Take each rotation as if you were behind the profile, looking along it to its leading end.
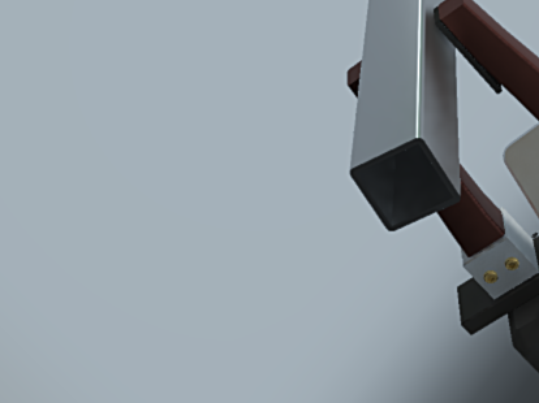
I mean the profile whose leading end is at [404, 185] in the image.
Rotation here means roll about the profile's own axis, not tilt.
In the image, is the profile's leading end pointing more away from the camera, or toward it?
toward
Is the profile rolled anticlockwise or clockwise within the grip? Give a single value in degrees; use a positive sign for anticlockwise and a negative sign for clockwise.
9
